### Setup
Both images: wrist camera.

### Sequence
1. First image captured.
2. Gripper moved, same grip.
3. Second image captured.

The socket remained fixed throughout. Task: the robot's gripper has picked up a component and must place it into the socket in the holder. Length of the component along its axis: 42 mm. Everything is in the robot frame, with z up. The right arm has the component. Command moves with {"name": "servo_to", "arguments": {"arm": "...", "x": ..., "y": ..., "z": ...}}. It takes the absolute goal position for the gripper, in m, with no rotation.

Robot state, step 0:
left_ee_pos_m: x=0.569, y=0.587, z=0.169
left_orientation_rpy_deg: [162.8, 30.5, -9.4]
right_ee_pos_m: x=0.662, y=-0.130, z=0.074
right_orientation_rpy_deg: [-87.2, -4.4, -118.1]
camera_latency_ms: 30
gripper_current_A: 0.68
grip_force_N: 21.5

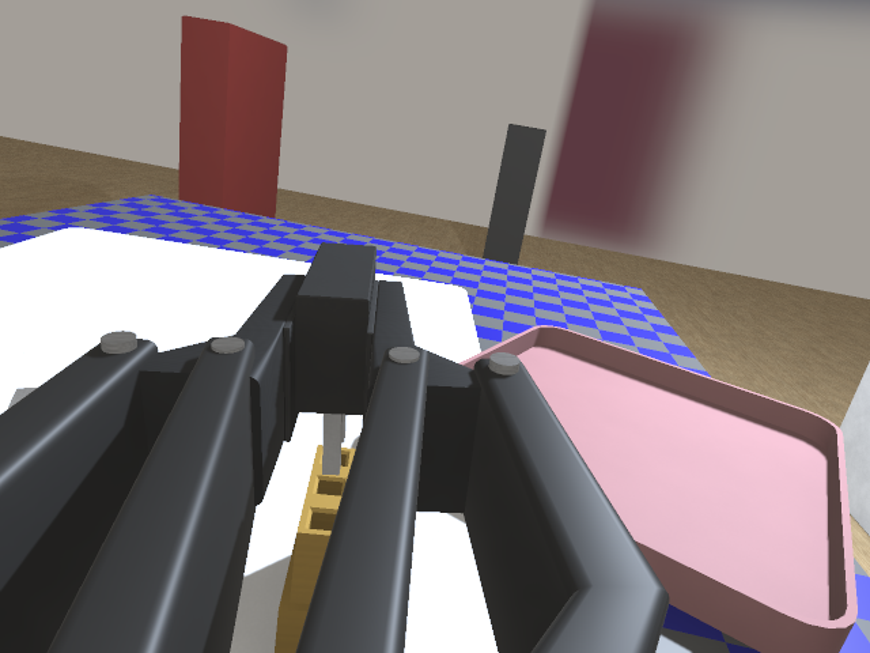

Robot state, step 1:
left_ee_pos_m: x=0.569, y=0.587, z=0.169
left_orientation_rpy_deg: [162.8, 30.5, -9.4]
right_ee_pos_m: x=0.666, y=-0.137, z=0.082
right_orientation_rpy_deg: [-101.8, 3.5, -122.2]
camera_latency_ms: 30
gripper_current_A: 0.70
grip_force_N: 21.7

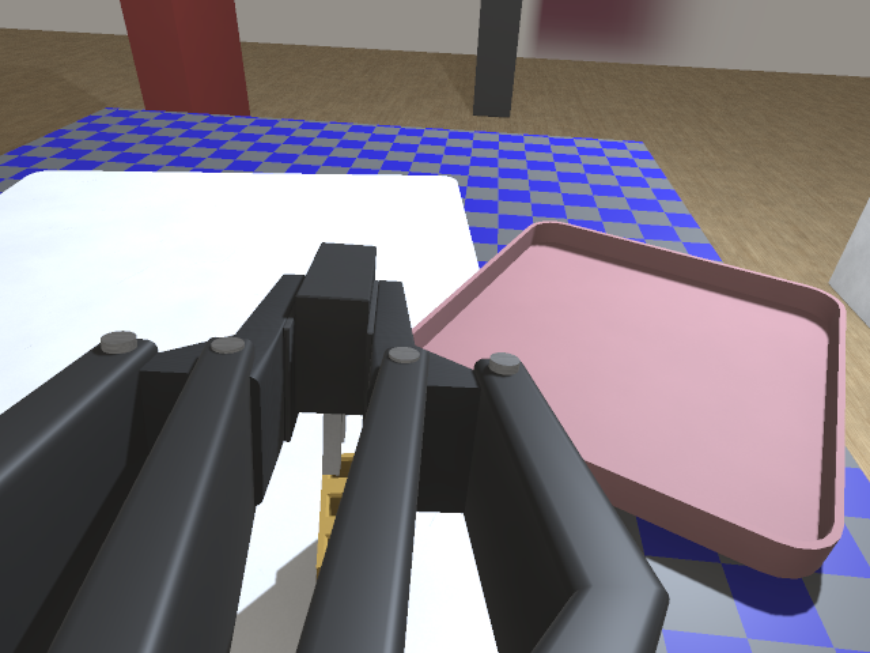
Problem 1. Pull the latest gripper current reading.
0.70 A
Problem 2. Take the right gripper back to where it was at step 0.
{"name": "servo_to", "arguments": {"arm": "right", "x": 0.662, "y": -0.130, "z": 0.074}}
